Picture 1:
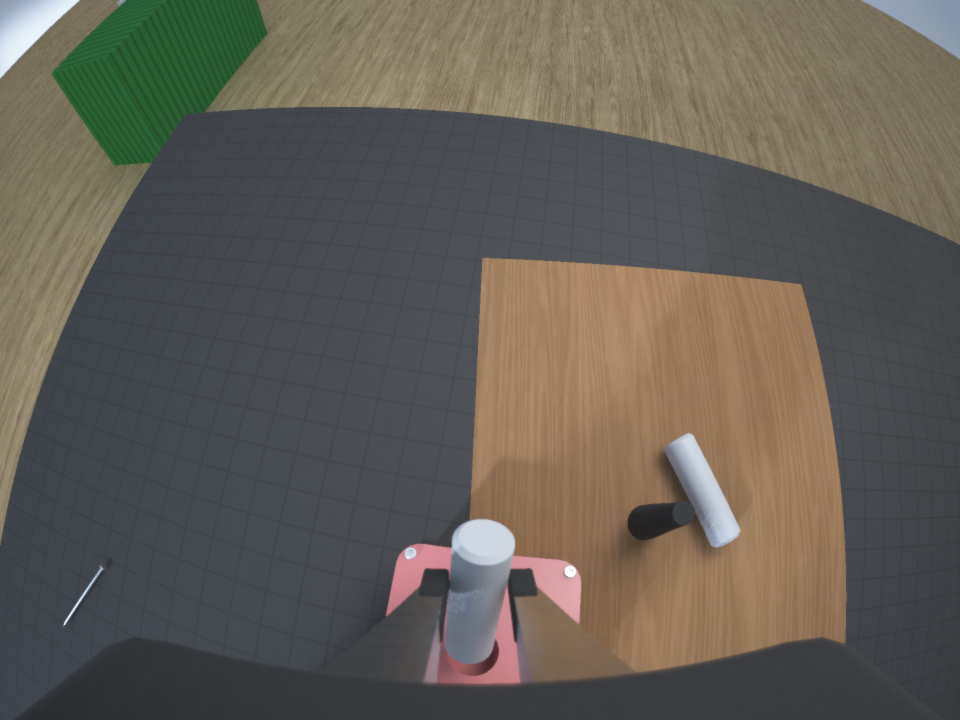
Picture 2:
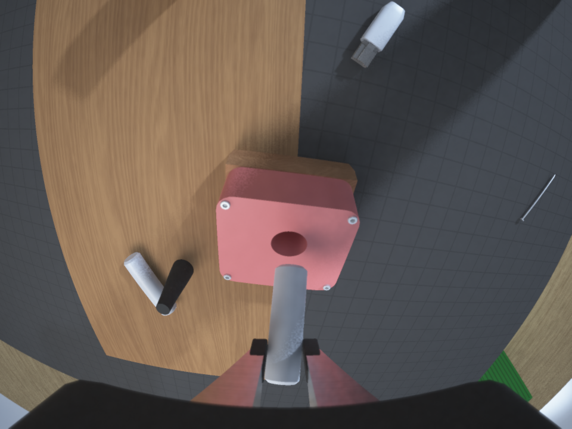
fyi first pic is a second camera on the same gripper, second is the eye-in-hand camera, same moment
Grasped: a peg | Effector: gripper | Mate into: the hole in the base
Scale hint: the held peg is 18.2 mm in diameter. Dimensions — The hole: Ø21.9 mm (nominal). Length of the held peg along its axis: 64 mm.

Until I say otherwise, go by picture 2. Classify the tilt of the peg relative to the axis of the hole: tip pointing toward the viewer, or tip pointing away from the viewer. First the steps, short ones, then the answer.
If it were straight, the peg would be seen about 51° from end-on
It's seen about 75° from end-on
Its tail end leans 75 - 51 = 24° away from the viewer, so its tip points toward the viewer
Answer: toward
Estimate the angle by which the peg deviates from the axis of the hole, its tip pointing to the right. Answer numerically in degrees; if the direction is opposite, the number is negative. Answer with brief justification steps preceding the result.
Tip at (291,267)
50 mm back along its center line: (283,357)
If it were straight, that would be at (288,351)
The difference has a component of 4.7 px to the left
At about 2.05 px/mm, that's 4.7 / 2.05 = 2.3 mm
Its tail end leans asin(2.3 / 50) = 3° that way, so its tip points to the right
Answer: 3
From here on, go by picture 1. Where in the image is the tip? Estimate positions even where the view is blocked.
(468,645)
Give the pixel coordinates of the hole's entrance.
(472,650)
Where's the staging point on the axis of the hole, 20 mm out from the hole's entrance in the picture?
(473,646)
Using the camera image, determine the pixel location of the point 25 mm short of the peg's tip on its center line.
(473,611)
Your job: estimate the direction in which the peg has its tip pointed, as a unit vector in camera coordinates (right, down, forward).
[-0.08, 0.90, 0.43]
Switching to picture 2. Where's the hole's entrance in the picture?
(289,244)
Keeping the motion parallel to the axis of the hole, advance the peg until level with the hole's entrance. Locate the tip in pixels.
(292,245)
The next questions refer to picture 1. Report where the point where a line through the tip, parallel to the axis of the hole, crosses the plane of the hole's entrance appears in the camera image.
(467,649)
